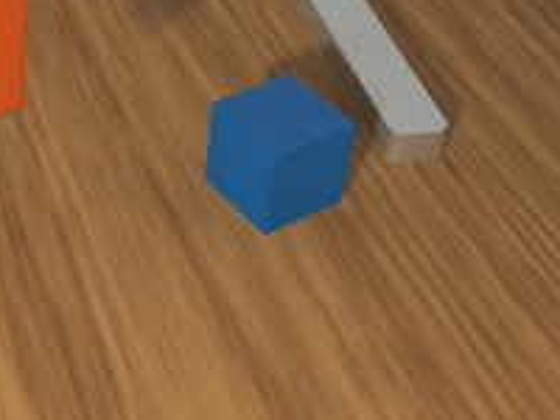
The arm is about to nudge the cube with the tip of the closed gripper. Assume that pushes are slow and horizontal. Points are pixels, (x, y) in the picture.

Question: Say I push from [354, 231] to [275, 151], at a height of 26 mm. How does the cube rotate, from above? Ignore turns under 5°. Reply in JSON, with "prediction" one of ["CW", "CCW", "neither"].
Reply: {"prediction": "CW"}
